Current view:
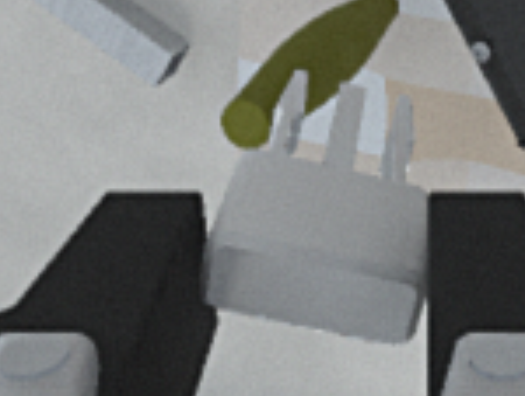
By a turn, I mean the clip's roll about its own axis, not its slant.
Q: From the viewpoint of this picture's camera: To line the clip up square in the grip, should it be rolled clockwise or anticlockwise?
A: anticlockwise

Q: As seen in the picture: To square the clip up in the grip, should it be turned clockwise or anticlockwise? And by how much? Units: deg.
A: anticlockwise, 14 degrees
